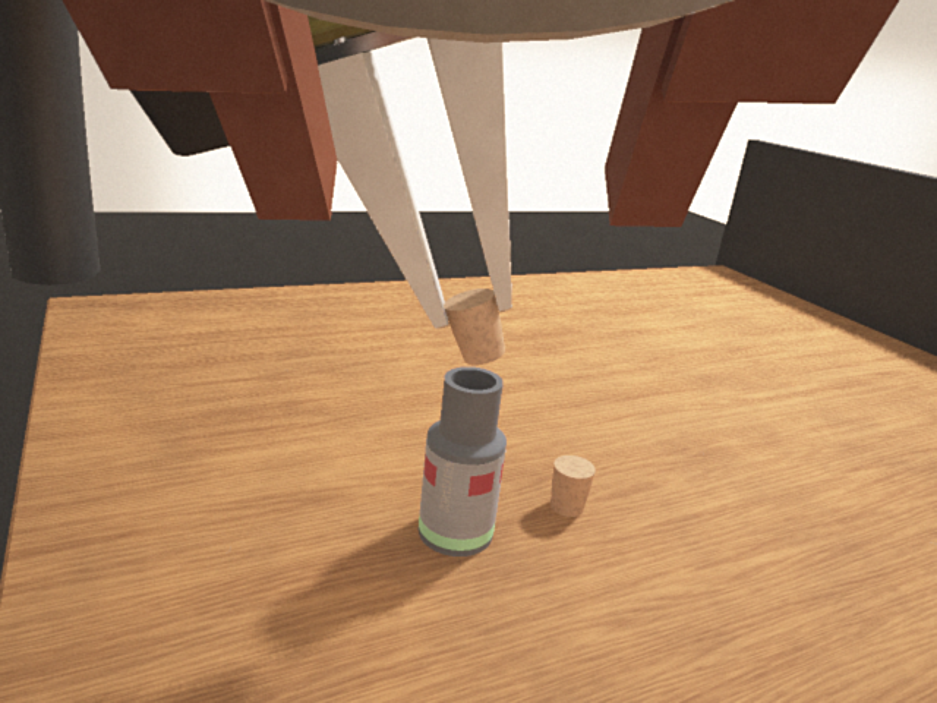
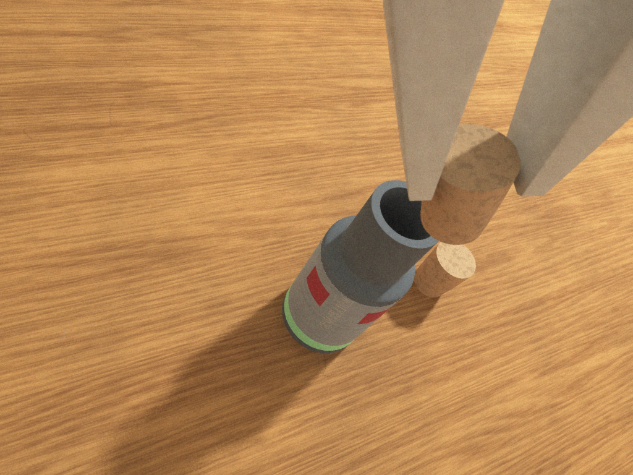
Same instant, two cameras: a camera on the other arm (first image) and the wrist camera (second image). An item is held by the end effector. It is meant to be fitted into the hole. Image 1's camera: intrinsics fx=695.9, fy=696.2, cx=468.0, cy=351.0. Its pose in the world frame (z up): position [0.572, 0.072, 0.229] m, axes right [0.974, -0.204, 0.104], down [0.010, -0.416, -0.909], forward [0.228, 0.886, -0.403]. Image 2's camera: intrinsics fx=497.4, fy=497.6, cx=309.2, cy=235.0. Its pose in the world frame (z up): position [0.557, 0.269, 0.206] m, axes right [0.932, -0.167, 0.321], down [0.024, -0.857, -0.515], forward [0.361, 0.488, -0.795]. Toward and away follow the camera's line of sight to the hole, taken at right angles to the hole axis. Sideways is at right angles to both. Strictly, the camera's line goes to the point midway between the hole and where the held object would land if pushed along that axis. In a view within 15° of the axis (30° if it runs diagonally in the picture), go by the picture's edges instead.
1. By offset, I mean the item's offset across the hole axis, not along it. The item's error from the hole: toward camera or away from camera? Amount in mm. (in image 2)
Toward camera, 10 mm.
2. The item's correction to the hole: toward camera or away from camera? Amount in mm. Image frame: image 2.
Away from camera, 10 mm.
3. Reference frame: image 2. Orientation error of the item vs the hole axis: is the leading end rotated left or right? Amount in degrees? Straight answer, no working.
right, 16.0°
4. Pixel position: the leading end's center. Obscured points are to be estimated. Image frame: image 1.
[484, 354]
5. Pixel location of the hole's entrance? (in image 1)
[473, 379]
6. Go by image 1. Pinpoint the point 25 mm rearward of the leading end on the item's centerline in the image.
[469, 302]
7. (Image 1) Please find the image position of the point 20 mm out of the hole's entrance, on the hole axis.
[478, 340]
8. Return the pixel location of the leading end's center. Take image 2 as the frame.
[452, 218]
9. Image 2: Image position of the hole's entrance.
[408, 212]
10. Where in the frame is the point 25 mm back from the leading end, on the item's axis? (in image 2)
[472, 160]
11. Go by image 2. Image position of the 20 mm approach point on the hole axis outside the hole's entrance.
[440, 176]
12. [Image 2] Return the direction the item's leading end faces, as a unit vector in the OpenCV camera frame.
[0.04, 0.55, 0.84]
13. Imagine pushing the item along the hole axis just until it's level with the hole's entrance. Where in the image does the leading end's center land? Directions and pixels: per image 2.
[419, 251]
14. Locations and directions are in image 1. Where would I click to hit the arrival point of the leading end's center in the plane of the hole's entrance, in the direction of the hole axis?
[479, 394]
